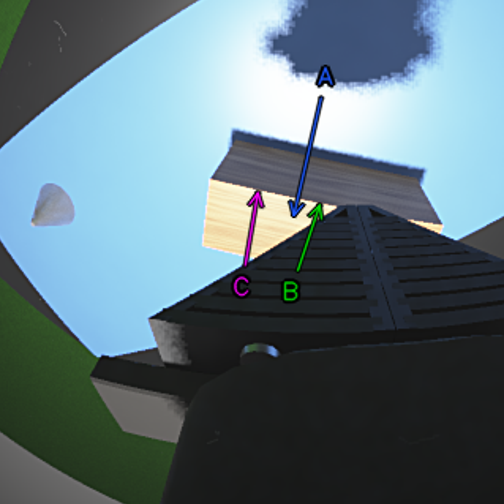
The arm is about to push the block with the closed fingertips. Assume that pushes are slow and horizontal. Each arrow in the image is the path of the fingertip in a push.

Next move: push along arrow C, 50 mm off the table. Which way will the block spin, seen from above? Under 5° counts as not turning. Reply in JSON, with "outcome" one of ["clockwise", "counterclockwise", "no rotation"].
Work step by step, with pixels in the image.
The push goes from (245, 265) to (257, 192).
In the image, it goes mostly up.
The center of mass is at (321, 210). Projected to the push's height, it's at (321, 223).
The push's line passes left of the center of mass.
Pushing up, left of the center of mass, turns it clockwise.
Answer: {"outcome": "clockwise"}
